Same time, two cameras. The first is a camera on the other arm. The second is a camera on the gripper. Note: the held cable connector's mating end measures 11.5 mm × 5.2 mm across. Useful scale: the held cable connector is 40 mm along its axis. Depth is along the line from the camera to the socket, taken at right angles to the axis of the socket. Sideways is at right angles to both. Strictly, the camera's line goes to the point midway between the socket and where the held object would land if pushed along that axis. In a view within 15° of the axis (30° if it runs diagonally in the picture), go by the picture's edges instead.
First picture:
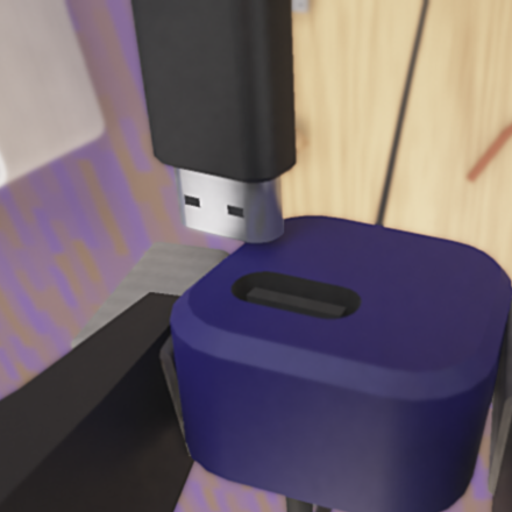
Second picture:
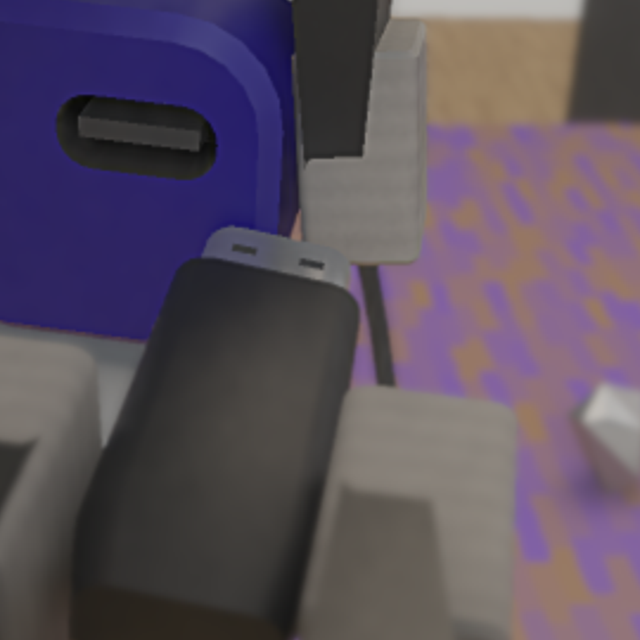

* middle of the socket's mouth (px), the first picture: (296, 294)
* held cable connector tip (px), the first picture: (232, 227)
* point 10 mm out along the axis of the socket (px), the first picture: (295, 193)
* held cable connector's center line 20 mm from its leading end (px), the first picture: (214, 27)
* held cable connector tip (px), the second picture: (278, 264)
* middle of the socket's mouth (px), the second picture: (136, 138)
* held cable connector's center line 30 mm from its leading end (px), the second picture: (209, 517)
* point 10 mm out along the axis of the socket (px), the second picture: (98, 197)
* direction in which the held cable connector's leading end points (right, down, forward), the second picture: [0.09, -0.58, 0.81]
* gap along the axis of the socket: 0.7 mm
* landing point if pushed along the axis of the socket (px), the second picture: (280, 260)
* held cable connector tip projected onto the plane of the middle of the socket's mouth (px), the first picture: (232, 233)

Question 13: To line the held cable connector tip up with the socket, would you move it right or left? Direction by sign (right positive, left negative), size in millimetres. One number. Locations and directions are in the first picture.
5.9

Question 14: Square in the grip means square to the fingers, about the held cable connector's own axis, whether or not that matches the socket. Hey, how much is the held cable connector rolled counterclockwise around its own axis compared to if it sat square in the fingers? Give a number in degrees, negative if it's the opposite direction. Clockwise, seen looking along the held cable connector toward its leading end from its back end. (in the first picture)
-7

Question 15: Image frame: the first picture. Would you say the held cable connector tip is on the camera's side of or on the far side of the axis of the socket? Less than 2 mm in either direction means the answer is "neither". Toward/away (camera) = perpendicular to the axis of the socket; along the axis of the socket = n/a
far side

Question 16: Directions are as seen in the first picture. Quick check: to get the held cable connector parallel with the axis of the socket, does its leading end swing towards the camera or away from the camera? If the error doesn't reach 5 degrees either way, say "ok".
ok

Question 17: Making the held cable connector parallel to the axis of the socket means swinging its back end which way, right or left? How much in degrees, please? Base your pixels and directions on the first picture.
right, 1 degree

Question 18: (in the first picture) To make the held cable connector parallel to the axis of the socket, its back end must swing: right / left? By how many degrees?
right, 1 degree

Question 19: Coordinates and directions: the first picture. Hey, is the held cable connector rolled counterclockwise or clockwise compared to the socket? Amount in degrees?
clockwise, 7 degrees

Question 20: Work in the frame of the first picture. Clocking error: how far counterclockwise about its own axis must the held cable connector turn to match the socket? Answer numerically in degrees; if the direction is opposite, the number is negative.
7

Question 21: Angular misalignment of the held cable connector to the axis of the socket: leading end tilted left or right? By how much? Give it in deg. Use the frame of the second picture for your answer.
left, 2 degrees

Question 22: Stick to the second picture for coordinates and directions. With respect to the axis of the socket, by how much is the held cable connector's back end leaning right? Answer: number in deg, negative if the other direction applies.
2
